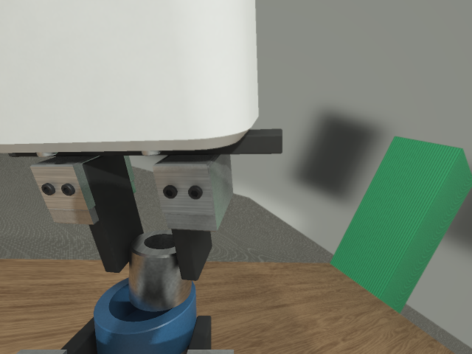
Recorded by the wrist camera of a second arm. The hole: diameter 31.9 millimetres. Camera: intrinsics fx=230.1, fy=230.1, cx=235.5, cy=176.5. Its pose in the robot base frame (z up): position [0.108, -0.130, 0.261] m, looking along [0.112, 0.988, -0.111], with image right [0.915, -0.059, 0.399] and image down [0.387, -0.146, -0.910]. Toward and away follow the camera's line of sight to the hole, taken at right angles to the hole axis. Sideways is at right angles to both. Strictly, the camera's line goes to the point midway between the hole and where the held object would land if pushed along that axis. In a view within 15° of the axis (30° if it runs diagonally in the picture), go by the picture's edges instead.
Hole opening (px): (148, 295)
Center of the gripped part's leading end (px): (161, 289)
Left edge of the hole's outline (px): (109, 303)
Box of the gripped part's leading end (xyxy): [128, 273, 191, 311]
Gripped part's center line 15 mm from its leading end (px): (162, 259)
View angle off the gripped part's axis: 55 degrees
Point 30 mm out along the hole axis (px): (144, 232)
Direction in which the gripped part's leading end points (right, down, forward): [-0.08, 0.99, 0.15]
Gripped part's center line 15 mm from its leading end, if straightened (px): (159, 258)
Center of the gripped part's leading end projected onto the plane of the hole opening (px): (161, 296)

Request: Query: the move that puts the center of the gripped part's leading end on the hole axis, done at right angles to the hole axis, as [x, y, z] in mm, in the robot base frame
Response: [-5.7, 1.1, -2.5]

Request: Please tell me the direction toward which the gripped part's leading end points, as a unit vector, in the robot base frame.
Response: [0.32, 0.01, -0.95]

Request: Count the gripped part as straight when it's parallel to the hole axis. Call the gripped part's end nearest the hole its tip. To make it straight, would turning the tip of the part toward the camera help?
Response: Yes

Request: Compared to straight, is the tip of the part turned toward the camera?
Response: No

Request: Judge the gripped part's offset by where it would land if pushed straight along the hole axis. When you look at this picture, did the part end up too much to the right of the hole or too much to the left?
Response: right

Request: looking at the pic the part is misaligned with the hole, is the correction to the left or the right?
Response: to the left

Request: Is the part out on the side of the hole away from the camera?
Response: No

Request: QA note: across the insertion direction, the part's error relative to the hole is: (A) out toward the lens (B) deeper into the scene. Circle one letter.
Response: A

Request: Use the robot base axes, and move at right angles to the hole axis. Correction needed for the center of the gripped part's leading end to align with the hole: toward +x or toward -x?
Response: -x

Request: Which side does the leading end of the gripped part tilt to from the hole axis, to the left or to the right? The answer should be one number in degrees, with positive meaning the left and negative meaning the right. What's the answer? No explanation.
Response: 4

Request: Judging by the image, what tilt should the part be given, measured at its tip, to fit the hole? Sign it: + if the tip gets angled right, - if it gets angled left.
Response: 4°
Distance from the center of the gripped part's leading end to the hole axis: 6.4 mm
